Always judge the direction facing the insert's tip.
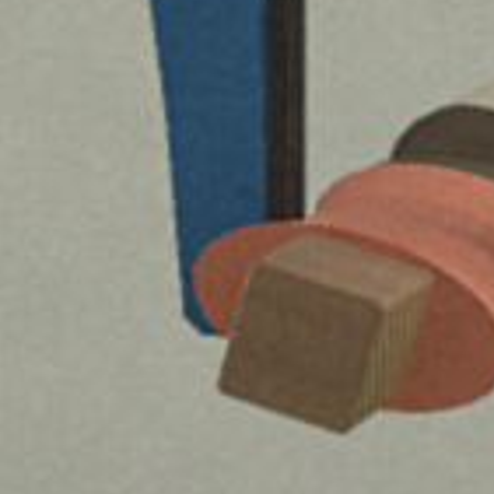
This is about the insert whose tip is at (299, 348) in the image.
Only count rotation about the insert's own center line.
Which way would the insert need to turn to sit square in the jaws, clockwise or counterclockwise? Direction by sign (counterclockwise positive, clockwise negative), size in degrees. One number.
+17
